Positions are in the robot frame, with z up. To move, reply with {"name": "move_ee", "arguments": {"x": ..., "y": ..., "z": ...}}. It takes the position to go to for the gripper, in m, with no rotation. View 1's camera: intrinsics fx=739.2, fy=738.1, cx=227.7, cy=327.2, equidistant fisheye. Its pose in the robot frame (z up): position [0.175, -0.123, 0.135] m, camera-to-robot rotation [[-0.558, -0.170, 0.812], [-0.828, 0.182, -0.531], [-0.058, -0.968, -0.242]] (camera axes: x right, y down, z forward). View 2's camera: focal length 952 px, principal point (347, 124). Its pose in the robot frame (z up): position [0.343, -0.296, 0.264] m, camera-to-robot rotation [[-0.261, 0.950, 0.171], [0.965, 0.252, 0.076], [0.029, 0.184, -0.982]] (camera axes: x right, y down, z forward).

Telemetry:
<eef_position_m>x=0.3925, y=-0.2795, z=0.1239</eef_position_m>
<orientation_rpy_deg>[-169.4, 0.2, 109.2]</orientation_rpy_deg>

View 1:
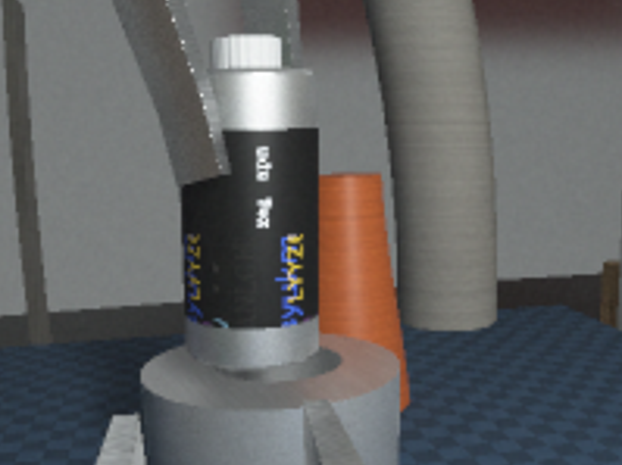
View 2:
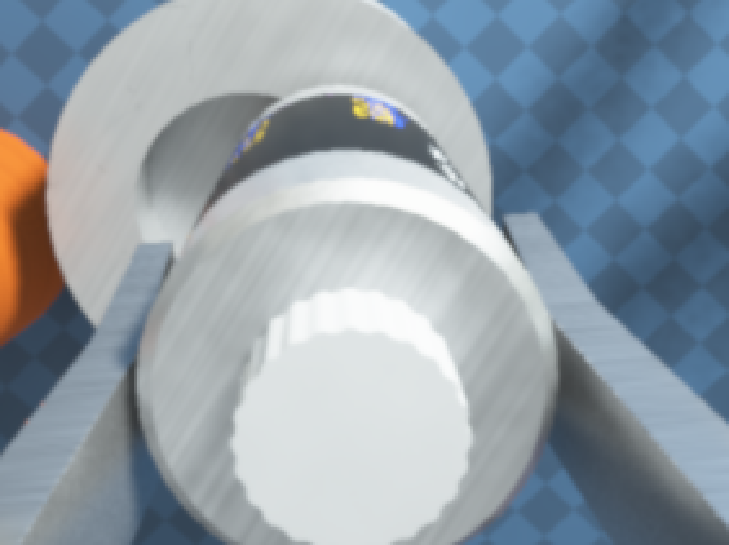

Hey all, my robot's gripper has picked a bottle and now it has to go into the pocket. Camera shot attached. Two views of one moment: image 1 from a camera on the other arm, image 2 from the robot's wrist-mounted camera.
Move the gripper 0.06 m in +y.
{"name": "move_ee", "arguments": {"x": 0.3925, "y": -0.2195, "z": 0.1239}}
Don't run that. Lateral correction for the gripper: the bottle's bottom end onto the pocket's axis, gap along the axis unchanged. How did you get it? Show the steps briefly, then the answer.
Now at x=0.3925, y=-0.2795, z=0.1239
Move by x=0.0096, y=-0.0192, z=0.0000
x: 0.3925 + 0.0096 = 0.4021
y: -0.2795 - 0.0192 = -0.2987
z: 0.1239 + 0.0000 = 0.1239
Answer: {"name": "move_ee", "arguments": {"x": 0.4021, "y": -0.2987, "z": 0.1239}}
